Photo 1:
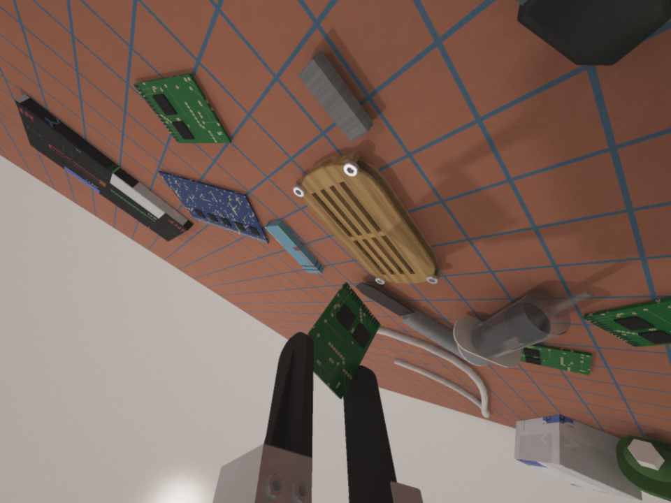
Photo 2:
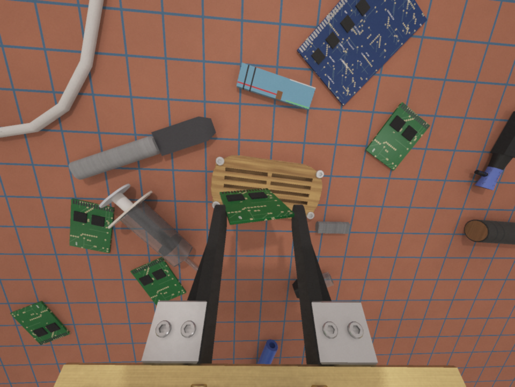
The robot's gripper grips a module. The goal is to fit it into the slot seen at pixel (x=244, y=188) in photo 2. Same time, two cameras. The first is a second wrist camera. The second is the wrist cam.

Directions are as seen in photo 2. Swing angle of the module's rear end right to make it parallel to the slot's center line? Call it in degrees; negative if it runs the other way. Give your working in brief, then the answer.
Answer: Leading end at (244,191)
30 mm back along its center line: (255,207)
If it were straight, that would be at (244,206)
The difference has a component of 11.8 px right
At about 1.85 px/mm, that's 11.8 / 1.85 = 6.4 mm
Its rear end leans asin(6.4 / 30) = 12° that way, so its leading end points left
Answer: -12
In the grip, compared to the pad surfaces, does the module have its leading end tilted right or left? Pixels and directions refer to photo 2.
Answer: left
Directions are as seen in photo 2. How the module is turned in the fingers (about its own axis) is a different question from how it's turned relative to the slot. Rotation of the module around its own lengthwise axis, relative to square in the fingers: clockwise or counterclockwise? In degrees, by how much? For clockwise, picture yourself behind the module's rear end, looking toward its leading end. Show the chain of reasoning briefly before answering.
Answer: Across its leading end, its midline runs from (219,193) to (267,189)
Square in the fingers, that would run from (219,193) to (267,188)
So it's rolled about 0°
Answer: 0 degrees
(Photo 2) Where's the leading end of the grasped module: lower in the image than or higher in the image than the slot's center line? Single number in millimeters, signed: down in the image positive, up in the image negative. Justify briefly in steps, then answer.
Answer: Leading end at (244,191), slot at (244,188)
Gap along the axis ≈ 30.8 mm
Pushed straight in, it lands at (244,180)
Its miss has a component of 7.6 px up in the image
Scale that way ≈ 1.18 px/mm
Offset = 7.6 / 1.18 = 6.4 mm
Answer: -6.4
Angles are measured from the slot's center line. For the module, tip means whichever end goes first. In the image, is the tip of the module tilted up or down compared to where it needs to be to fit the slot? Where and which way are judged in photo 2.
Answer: up
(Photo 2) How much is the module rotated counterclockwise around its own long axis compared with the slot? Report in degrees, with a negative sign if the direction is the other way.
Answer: 8
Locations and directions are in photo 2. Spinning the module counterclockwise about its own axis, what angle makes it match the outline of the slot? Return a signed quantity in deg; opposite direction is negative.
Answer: -8
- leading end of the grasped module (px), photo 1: (363,303)
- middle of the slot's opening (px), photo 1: (388,256)
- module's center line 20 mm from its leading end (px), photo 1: (345,332)
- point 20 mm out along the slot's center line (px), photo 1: (377,285)
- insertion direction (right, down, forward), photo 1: [0.40, -0.78, 0.49]
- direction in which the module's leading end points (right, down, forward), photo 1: [0.51, -0.62, 0.60]
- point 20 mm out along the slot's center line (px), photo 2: (244,195)
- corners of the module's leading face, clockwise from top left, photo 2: (219,191), (267,188), (267,190), (219,194)
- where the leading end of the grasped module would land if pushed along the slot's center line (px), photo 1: (381,259)
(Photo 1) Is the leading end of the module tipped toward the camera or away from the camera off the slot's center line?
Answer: away
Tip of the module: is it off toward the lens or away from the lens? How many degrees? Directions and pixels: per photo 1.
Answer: Away from the lens, 10°
